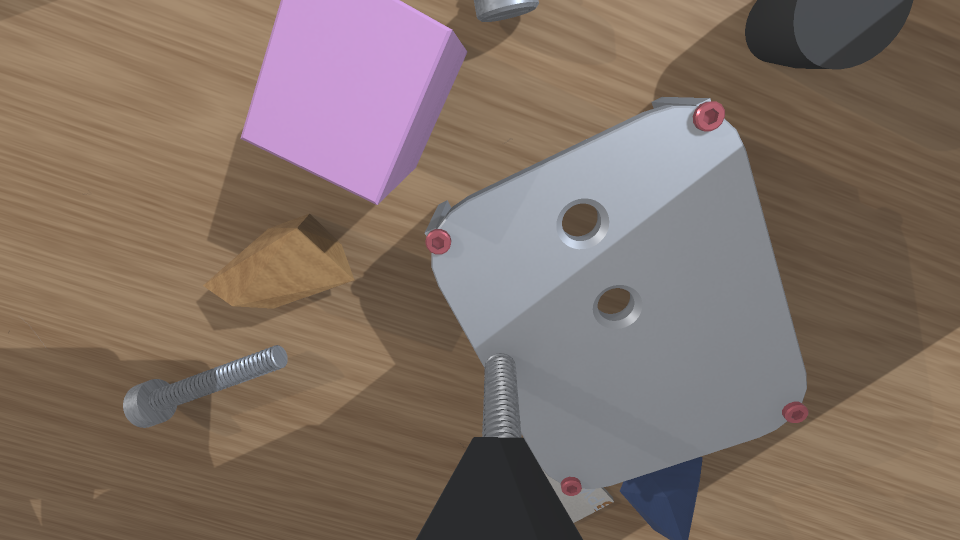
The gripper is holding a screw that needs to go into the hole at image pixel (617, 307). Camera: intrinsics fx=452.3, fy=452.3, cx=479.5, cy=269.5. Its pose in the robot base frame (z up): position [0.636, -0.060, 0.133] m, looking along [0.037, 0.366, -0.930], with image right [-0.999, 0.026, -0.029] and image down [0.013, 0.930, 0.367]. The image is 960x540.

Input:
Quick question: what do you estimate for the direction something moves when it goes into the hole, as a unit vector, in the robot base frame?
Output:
[0.00, 0.00, -1.00]
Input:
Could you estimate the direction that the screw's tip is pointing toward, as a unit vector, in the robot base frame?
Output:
[0.00, 0.00, -1.00]
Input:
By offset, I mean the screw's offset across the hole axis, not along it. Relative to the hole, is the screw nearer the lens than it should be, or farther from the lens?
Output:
Farther
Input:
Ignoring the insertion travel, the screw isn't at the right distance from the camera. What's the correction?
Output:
Bring it closer to the camera.
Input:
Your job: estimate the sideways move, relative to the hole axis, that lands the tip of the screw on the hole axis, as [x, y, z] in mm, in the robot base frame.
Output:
[-28.1, -15.4, 0.0]
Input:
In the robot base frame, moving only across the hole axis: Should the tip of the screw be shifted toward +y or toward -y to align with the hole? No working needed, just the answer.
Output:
-y
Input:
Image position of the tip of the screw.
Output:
(500, 365)
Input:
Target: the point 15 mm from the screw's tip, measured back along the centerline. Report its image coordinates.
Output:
(501, 404)
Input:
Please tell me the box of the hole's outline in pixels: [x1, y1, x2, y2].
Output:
[598, 290, 636, 323]
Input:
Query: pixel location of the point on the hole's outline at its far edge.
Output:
(620, 323)
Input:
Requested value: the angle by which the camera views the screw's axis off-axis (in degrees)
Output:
33.5
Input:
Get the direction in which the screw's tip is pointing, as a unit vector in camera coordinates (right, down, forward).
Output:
[0.03, -0.37, 0.93]
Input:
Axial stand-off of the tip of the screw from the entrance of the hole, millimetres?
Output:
1.1 mm
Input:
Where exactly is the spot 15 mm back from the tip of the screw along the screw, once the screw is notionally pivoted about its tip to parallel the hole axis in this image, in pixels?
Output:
(501, 404)
